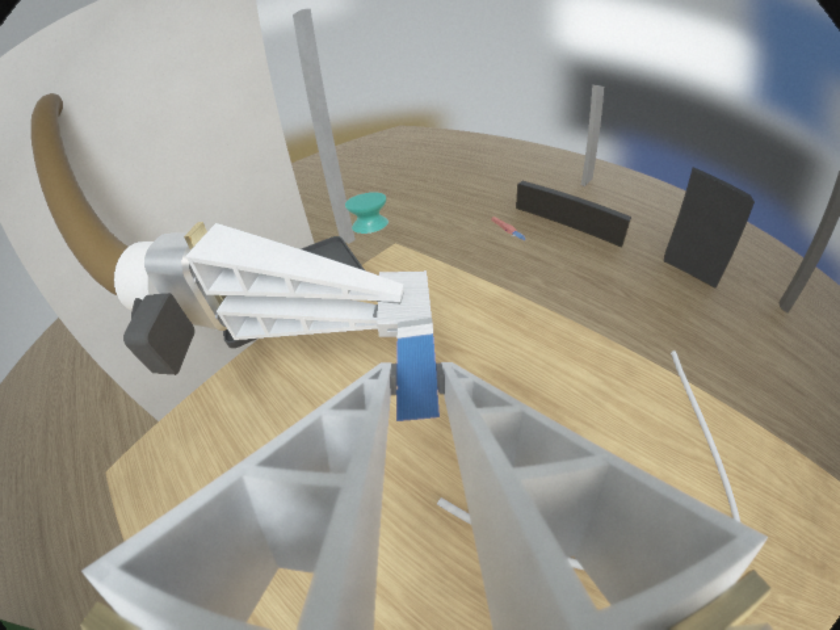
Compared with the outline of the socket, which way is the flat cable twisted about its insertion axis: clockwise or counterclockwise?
It's twisted counterclockwise.
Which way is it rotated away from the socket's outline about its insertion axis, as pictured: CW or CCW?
CCW
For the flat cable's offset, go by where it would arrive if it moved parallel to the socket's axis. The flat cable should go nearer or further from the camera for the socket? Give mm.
Further, 8 mm.
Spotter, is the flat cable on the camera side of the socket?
Yes
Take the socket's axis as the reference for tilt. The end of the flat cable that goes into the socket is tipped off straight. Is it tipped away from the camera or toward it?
away
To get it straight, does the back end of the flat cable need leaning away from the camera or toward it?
Away from the camera
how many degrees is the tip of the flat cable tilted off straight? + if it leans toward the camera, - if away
-3.2°
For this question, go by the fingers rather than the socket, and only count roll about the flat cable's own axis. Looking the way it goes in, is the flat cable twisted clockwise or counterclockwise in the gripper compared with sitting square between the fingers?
It's twisted counterclockwise in the gripper.
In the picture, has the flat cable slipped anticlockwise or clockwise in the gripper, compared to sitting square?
anticlockwise
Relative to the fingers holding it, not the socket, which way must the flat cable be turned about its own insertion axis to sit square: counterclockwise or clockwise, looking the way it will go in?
Clockwise
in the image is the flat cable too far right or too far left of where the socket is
too far right
